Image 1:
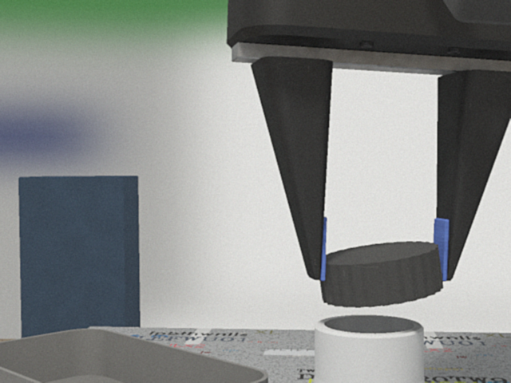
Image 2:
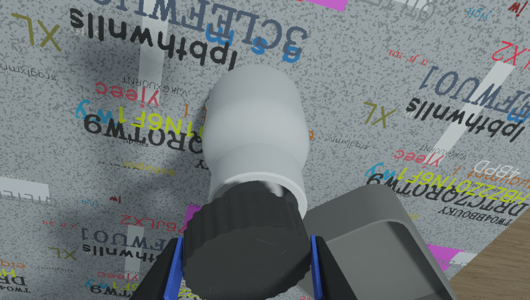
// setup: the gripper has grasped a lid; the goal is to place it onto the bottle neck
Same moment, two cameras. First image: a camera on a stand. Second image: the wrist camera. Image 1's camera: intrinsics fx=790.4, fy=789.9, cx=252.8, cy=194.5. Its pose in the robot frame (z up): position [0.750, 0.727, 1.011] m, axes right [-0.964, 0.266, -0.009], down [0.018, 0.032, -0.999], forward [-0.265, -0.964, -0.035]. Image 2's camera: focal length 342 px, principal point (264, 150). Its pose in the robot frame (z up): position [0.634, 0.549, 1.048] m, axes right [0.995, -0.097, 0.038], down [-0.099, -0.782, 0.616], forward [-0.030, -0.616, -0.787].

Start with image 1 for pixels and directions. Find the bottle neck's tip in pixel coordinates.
(368, 324)
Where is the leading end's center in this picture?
(382, 292)
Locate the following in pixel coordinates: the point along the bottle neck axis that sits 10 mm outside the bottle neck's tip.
(368, 299)
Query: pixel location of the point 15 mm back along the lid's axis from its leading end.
(377, 255)
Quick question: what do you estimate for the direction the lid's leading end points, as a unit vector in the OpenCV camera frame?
[0.14, 0.99, 0.07]
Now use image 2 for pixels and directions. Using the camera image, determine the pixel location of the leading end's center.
(244, 233)
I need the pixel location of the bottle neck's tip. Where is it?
(257, 210)
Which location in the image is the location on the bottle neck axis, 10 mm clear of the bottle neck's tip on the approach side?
(258, 228)
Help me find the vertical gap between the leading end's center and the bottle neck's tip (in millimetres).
12 mm
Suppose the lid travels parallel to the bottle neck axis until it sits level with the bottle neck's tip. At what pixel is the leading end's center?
(244, 210)
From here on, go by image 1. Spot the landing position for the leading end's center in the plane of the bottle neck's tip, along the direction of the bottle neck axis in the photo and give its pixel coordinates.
(382, 323)
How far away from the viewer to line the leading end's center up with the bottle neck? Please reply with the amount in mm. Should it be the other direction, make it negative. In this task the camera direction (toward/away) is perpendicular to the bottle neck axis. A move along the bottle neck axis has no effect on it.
-2
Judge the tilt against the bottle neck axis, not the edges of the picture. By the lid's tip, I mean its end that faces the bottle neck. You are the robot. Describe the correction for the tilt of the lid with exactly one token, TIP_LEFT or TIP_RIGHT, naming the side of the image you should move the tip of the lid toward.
TIP_LEFT
